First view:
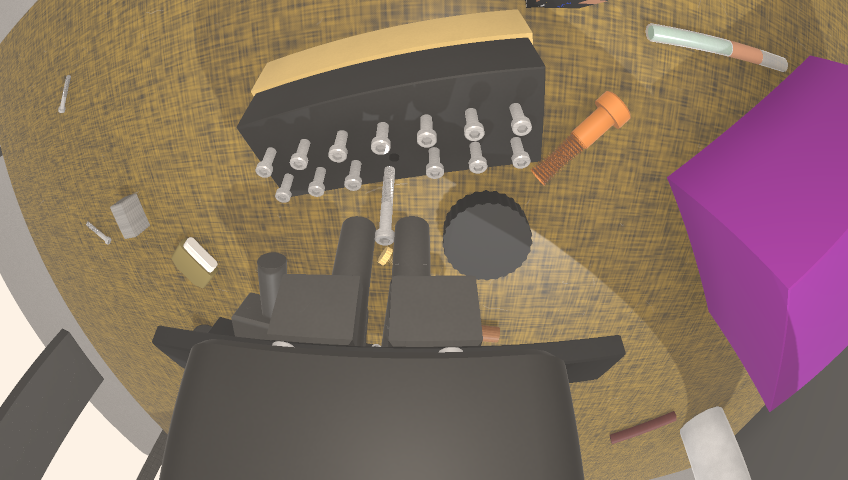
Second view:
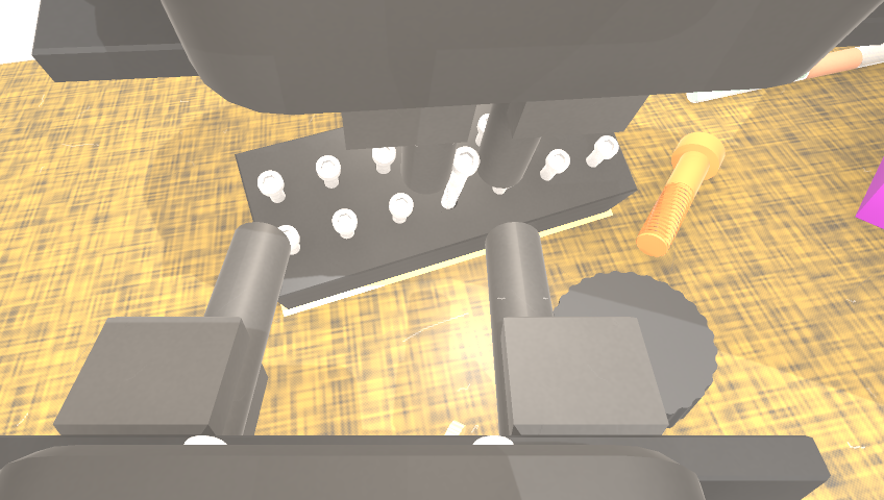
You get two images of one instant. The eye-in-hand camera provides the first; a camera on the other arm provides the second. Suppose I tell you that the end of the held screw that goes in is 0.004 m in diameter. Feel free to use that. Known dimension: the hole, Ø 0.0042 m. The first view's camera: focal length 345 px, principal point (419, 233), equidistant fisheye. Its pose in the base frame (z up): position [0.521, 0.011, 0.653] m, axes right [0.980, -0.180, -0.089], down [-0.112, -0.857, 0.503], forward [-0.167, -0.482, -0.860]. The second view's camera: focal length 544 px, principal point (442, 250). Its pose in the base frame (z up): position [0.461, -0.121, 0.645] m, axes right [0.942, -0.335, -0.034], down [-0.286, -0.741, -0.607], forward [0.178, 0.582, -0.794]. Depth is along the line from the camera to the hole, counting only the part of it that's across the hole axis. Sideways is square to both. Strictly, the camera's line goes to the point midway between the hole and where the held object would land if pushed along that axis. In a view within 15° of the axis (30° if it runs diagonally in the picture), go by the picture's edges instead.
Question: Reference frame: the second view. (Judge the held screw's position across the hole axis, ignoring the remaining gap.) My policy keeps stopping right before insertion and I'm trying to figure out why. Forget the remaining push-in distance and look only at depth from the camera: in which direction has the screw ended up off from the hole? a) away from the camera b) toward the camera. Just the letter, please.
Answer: b
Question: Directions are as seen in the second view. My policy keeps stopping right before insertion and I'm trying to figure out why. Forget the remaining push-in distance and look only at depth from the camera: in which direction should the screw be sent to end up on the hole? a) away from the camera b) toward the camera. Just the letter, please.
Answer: a
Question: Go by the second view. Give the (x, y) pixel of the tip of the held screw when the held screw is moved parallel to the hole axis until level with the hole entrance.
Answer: (445, 207)
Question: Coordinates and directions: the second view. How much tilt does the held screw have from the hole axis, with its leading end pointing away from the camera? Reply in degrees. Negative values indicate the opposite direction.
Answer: 0
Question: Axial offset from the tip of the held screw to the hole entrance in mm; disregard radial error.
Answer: 4.7 mm
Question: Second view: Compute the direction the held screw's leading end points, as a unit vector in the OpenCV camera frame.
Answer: [-0.12, 0.22, 0.97]
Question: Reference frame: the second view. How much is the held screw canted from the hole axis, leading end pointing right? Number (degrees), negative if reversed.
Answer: 0
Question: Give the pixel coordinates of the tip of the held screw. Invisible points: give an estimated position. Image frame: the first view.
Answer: (389, 169)
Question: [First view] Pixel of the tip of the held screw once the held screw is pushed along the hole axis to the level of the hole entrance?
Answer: (390, 160)
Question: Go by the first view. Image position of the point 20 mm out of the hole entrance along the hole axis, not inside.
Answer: (391, 198)
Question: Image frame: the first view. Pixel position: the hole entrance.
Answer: (394, 157)
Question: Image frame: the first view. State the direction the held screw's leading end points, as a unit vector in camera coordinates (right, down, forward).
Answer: [0.00, -0.83, 0.56]
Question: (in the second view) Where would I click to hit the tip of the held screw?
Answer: (448, 202)
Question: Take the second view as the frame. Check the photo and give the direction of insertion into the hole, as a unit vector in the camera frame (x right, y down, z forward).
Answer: [-0.12, 0.22, 0.97]
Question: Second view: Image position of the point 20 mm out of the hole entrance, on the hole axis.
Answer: (461, 176)
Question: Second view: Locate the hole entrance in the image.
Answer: (450, 201)
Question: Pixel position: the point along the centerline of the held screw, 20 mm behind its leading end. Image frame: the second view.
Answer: (458, 176)
